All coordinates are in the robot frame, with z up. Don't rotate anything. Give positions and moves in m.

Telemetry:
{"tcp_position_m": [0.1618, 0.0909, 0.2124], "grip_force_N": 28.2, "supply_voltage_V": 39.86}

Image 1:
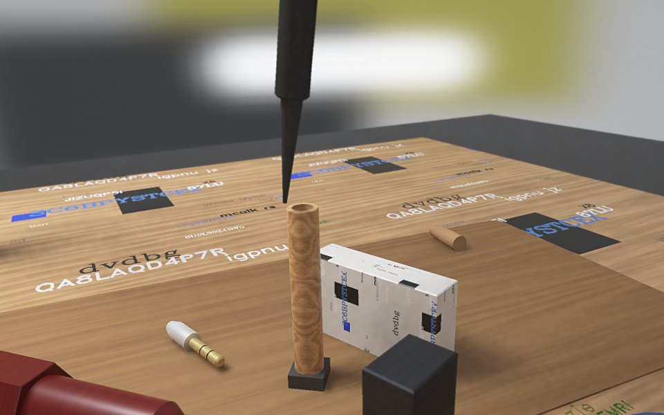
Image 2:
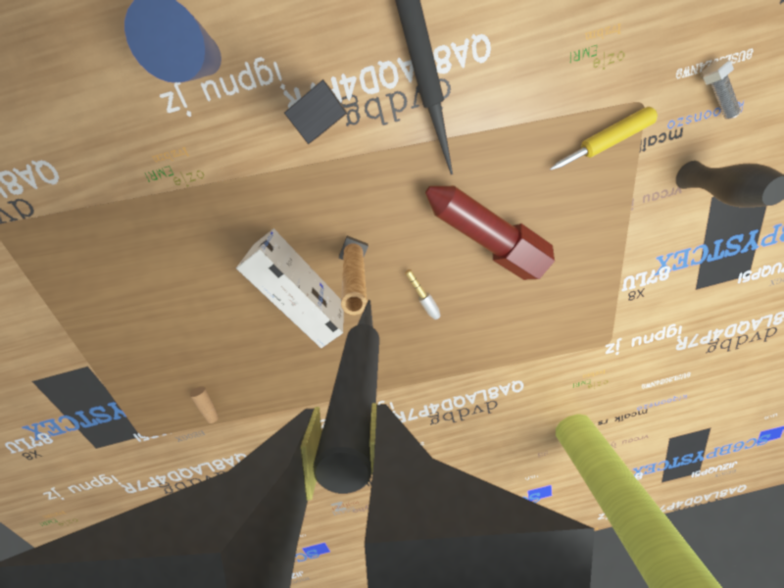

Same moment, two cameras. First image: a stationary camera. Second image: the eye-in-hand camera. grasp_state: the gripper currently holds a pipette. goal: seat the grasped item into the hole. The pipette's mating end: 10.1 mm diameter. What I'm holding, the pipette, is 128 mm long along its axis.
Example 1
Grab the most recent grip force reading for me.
28.2 N
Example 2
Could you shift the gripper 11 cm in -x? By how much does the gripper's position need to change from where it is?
[-0.1100, 0.0000, 0.0000]
